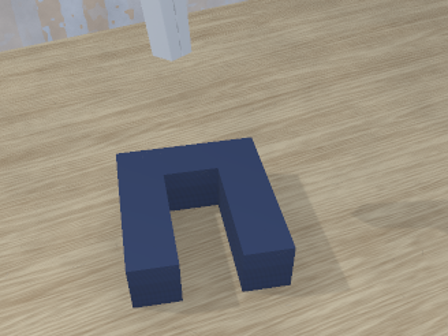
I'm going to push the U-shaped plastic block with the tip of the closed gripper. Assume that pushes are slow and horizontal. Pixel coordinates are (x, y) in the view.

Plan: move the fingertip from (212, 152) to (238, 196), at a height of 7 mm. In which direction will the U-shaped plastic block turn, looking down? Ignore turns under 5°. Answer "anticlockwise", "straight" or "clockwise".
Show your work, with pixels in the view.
In the view, it goes mostly down.
The center of mass is at (196, 209). Projected to the push's height, it's at (196, 218).
The push's line passes right of the center of mass.
Pushing down, right of the center of mass, turns it clockwise.
Answer: clockwise
